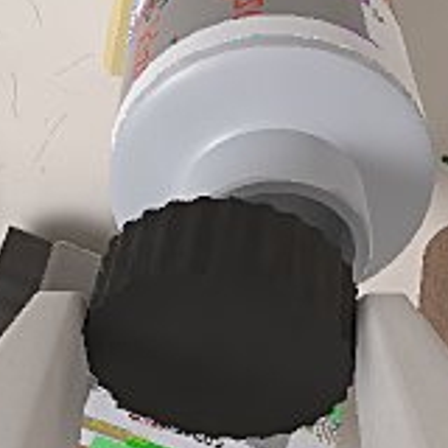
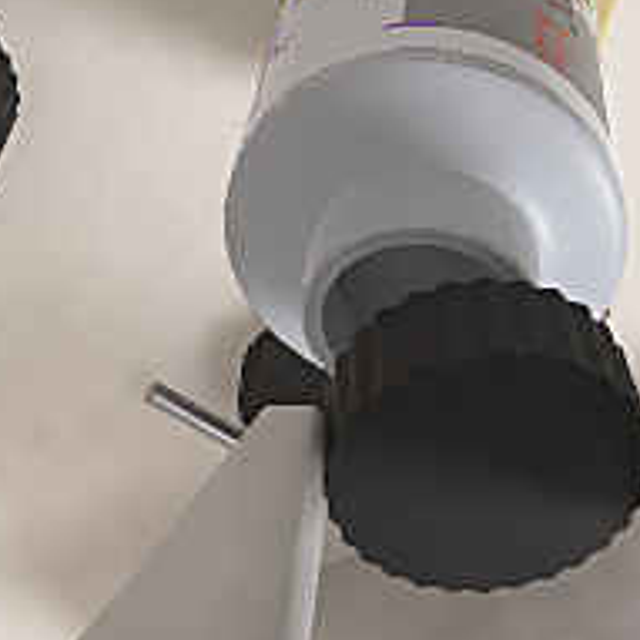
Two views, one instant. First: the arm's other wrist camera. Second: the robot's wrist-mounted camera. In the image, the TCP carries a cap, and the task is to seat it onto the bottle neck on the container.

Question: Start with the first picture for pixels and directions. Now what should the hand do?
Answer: Swing the cap's back end 6.8 degrees to the right and 4.0 degrees nearer to the camera, pivoting on its leading end. Shift the cap 6.9 mm to the right and 3.5 mm further from the camera. Then push it straight on.
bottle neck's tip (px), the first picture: (274, 256)
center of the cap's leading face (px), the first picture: (227, 291)
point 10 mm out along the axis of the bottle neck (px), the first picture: (277, 303)
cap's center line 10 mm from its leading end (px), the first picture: (219, 348)
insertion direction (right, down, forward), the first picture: [0.00, -0.71, 0.70]
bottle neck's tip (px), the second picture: (421, 326)
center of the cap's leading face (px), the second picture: (478, 407)
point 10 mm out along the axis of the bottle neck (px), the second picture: (417, 382)
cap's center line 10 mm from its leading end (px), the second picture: (488, 465)
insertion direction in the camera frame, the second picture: [0.00, -0.71, 0.70]
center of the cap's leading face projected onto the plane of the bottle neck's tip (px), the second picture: (479, 345)
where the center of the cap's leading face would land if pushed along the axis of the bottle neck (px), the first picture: (227, 240)
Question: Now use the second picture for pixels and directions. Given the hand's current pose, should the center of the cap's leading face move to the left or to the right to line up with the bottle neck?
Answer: left
